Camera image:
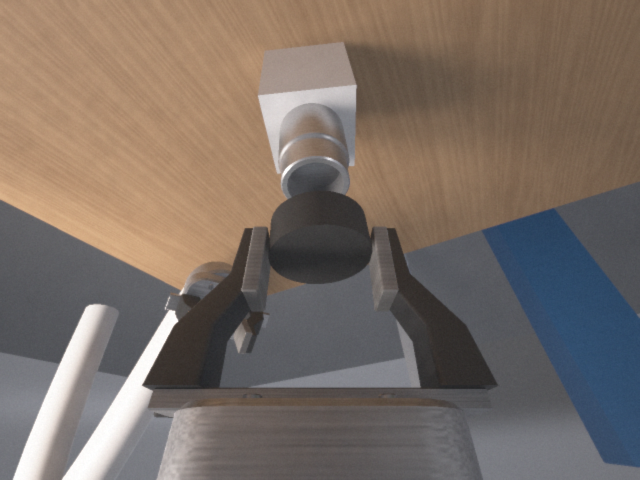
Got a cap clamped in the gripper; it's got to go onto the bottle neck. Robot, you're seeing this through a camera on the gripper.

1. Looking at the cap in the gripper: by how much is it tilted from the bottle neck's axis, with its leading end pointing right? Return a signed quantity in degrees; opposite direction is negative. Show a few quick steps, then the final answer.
Leading end at (318, 225)
10 mm back along its center line: (319, 242)
If it were straight, that would be at (319, 242)
The difference has a component of 0.0 px left
At about 2.19 px/mm, that's 0.0 / 2.19 = 0.0 mm
Its tail end leans asin(0.0 / 10) = 0° that way
Final answer: 0
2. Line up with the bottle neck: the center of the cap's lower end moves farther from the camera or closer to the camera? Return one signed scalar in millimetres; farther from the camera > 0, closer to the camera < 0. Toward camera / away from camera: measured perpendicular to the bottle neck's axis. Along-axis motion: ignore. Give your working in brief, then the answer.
Leading end at (318, 225), bottle neck at (315, 186)
Gap along the axis ≈ 39.2 mm
Pushed straight on, it lands at (314, 172)
Its miss has a component of 13.4 px closer to the camera
Scale that way ≈ 1.36 px/mm
Offset = 13.4 / 1.36 = 9.9 mm
Final answer: 9.9
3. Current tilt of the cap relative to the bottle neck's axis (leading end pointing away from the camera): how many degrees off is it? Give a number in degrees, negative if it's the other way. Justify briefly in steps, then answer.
If it were straight, the cap would be seen about 49° from end-on
It's seen about 49° from end-on
Its tail end leans 49 - 49 = 0°
Final answer: 0
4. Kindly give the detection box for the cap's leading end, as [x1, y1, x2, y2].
[270, 190, 365, 252]
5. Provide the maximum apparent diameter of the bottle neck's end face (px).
67
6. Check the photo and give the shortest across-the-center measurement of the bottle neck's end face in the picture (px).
51
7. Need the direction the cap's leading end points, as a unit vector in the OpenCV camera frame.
[-0.06, -0.79, 0.61]
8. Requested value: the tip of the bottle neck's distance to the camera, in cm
17.2 cm
